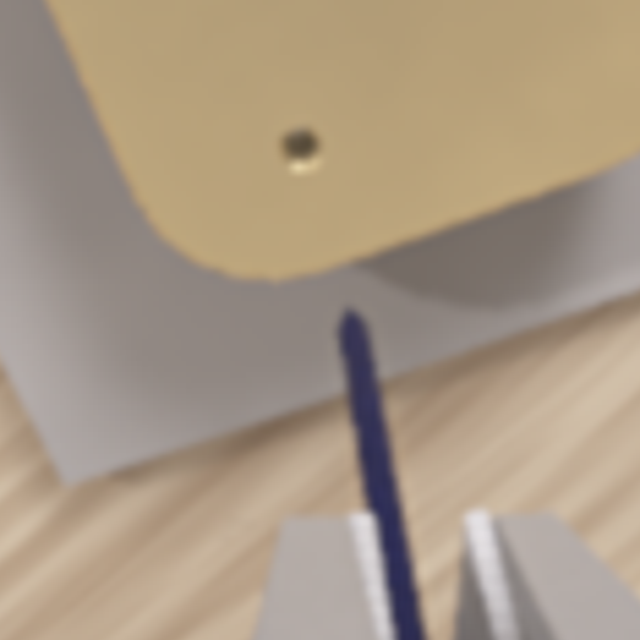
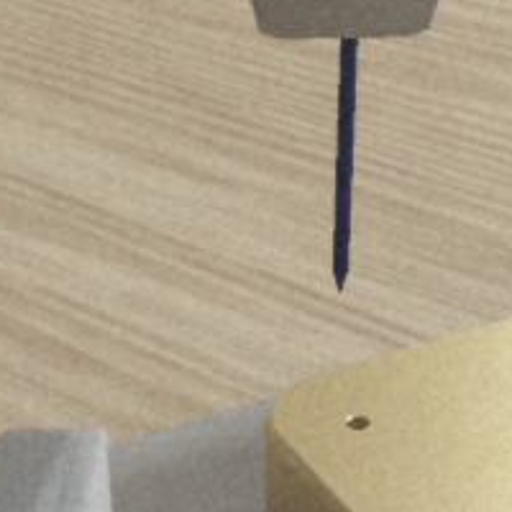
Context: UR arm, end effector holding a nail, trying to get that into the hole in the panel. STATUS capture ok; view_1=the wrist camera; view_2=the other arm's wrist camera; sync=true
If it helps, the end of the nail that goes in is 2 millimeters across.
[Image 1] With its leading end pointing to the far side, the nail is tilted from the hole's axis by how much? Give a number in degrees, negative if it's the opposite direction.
1

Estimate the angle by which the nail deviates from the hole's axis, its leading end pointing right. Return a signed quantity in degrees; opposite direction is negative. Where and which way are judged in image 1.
0

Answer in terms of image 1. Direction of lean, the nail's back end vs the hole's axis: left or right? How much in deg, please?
0°

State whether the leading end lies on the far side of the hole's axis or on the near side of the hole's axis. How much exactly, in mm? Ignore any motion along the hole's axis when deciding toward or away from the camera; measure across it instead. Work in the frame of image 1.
Far side, 3.2 mm

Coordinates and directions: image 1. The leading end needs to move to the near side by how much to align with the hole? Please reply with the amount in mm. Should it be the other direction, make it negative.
3.2
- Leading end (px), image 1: x=349, y=308
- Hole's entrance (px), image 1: x=300, y=148
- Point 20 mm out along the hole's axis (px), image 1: x=321, y=268
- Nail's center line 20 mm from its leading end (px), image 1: x=378, y=476
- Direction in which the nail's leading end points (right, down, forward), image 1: [0.00, -0.41, 0.91]
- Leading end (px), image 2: x=339, y=292
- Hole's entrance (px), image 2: x=357, y=422
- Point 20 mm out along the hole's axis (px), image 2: x=360, y=284
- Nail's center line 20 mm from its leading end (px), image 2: x=345, y=140
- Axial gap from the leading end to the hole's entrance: 20.1 mm
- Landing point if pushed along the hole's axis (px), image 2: x=337, y=432
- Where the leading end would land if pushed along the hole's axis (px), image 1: x=324, y=184
